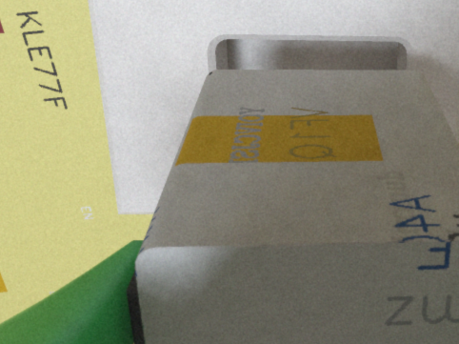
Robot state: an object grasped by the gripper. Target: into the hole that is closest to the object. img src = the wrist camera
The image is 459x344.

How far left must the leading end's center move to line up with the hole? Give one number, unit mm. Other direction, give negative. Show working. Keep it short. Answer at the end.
Leading end at [317, 124], hole at [312, 92]
Gap along the axis ≈ 31.0 mm
Pushed straight in, it lands at [318, 83]
Its miss has a component of 5.3 px right
Scale that way ≈ 3.46 px/mm
Offset = 5.3 / 3.46 = 1.5 mm
Final answer: 1.5
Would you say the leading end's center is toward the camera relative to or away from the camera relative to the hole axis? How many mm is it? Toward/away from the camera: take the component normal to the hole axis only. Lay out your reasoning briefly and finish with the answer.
Leading end at [317, 124], hole at [312, 92]
Gap along the axis ≈ 31.0 mm
Pushed straight in, it lands at [318, 83]
Its miss has a component of 8.5 px toward the camera
Scale that way ≈ 3.26 px/mm
Offset = 8.5 / 3.26 = 2.6 mm
Final answer: 2.6 mm toward
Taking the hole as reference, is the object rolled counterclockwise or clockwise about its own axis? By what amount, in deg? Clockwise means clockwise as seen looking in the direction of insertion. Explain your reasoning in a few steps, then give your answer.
Across its leading end, its midline runs from [208, 125] to [423, 123]
Matched to the hole, that would run from [208, 125] to [423, 123]
So it's rolled about 0°
Final answer: 0°
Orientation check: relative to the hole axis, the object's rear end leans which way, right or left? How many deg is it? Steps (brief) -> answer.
Leading end at [317, 124]
50 mm back along its center line: [323, 225]
If it were straight, that would be at [316, 226]
The difference has a component of 6.5 px right
At about 5.37 px/mm, that's 6.5 / 5.37 = 1.2 mm
Its rear end leans asin(1.2 / 50) = 1° that way, so its leading end points left
Final answer: 1° right
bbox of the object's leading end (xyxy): [204, 69, 426, 177]
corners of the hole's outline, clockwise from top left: [213, 40], [408, 43], [403, 139], [220, 139]
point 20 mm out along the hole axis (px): [311, 117]
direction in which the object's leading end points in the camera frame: [-0.11, -0.42, 0.90]
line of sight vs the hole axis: 20°
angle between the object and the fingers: 2°
